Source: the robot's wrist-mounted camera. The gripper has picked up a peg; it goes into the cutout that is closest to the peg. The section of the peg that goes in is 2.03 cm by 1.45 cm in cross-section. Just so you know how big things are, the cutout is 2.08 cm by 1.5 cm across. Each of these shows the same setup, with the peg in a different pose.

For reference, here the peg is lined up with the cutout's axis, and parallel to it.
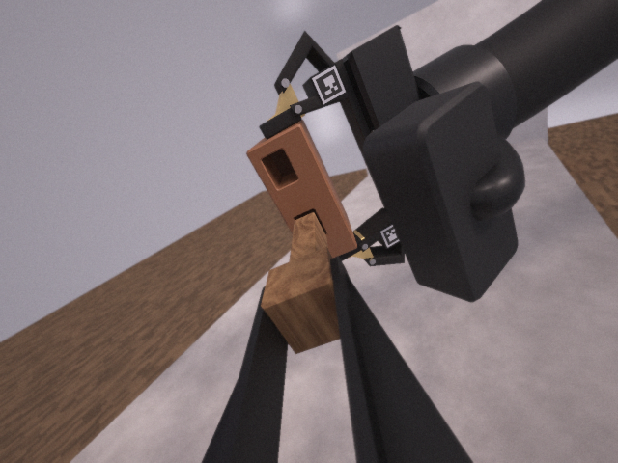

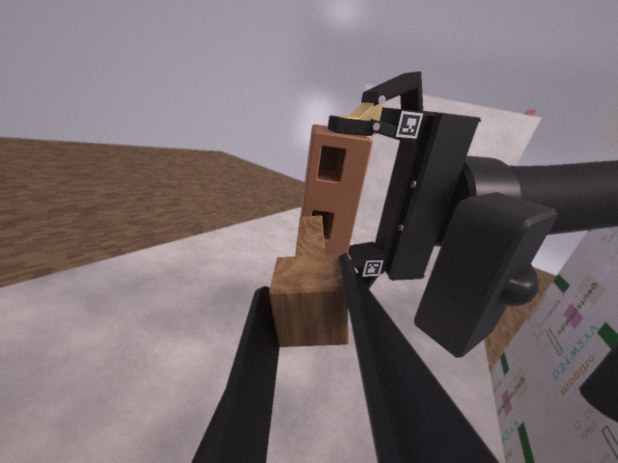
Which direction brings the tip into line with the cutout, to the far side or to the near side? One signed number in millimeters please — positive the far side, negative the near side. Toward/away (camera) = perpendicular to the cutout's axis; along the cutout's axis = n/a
1.8

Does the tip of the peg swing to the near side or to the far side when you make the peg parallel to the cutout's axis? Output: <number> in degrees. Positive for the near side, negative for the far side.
1
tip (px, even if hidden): (311, 229)
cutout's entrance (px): (321, 225)
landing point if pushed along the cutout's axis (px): (311, 224)
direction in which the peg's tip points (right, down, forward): [0.01, -0.42, 0.91]

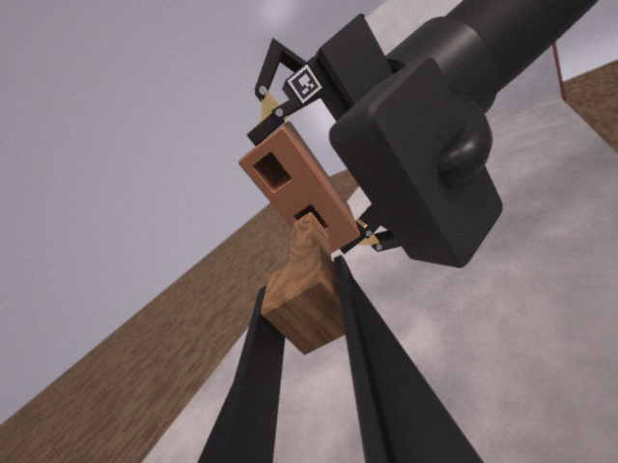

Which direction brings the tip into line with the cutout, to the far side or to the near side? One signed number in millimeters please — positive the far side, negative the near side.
-0.1

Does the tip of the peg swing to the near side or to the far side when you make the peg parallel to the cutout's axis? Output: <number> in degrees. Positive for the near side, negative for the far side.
0
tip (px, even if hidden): (310, 228)
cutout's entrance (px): (311, 222)
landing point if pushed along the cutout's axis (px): (310, 222)
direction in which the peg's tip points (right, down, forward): [0.00, -0.43, 0.90]

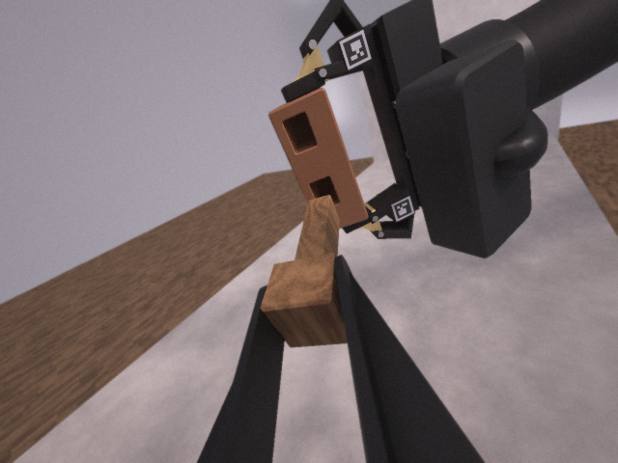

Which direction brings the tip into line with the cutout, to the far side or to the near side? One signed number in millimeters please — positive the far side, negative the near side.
-3.6

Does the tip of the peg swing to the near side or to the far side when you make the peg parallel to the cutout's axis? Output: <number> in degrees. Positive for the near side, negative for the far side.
-9
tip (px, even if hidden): (324, 209)
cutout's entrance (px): (324, 193)
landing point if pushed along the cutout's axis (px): (323, 198)
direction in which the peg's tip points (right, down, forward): [0.12, -0.62, 0.77]

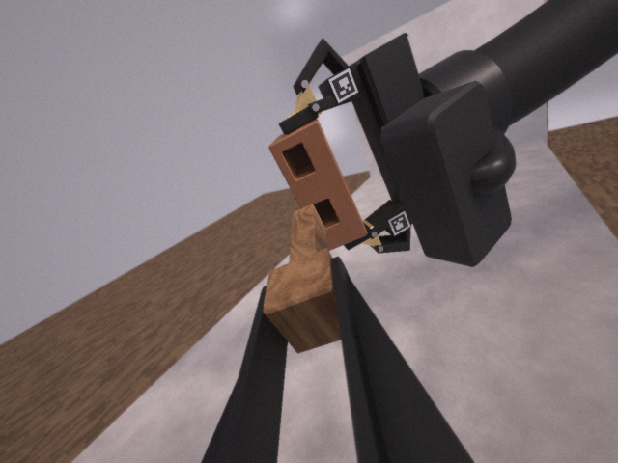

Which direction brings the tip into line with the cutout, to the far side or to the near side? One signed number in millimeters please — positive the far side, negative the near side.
6.1

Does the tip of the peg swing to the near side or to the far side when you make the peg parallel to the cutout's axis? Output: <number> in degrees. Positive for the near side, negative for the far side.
-7
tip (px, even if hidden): (309, 220)
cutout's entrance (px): (324, 214)
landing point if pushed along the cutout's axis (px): (309, 207)
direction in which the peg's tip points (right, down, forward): [-0.02, -0.52, 0.85]

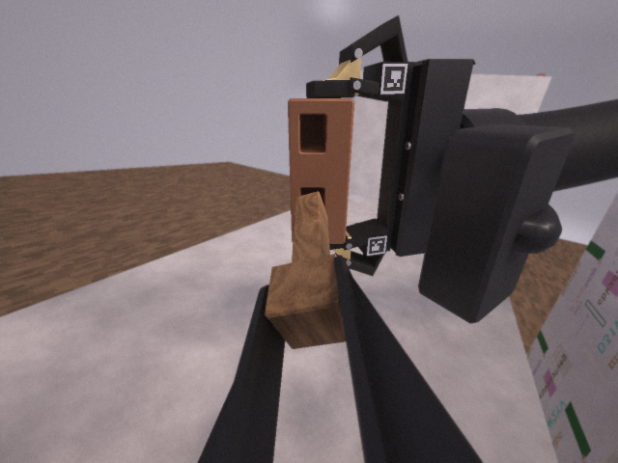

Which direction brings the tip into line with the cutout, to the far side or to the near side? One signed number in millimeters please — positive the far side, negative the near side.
0.1

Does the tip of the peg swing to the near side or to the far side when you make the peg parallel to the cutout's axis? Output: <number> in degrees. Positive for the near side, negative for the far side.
-16
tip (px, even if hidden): (312, 206)
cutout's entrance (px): (312, 203)
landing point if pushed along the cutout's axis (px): (312, 203)
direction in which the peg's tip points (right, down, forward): [0.01, -0.66, 0.75]

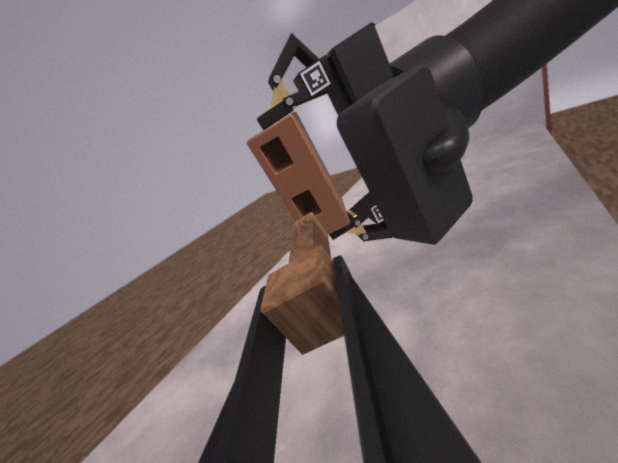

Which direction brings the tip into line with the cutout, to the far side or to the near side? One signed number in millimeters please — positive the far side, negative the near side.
-4.5

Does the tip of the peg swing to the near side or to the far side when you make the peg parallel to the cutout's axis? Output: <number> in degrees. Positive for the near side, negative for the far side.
0
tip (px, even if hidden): (310, 228)
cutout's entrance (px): (306, 206)
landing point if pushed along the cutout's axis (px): (310, 211)
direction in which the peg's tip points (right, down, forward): [0.00, -0.43, 0.90]
